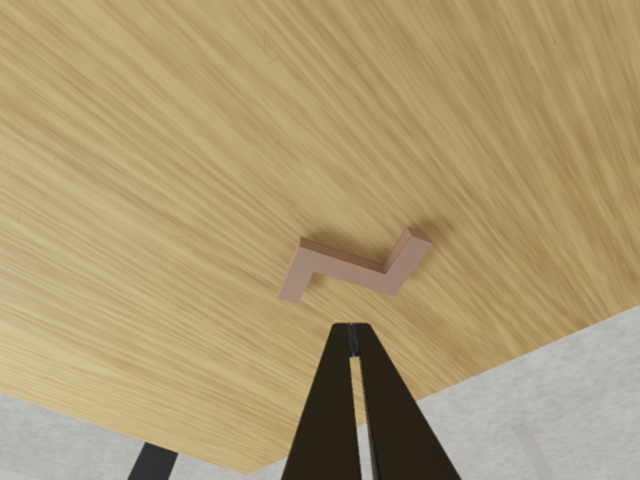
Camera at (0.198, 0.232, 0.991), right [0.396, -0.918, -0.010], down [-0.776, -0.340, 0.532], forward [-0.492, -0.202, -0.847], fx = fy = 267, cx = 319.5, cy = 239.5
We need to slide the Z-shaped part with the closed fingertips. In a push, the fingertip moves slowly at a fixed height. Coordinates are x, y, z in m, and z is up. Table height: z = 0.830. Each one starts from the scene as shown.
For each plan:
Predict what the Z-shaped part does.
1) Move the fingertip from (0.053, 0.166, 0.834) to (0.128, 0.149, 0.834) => It slides, and turns counterclockwise by about 25° (seen from above).
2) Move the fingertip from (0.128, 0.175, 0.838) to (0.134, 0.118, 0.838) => It slides, and turns clockwise by about 25° (seen from above).
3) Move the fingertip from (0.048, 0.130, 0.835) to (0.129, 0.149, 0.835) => It slides, and turns counterclockwise by about 45° (seen from above).
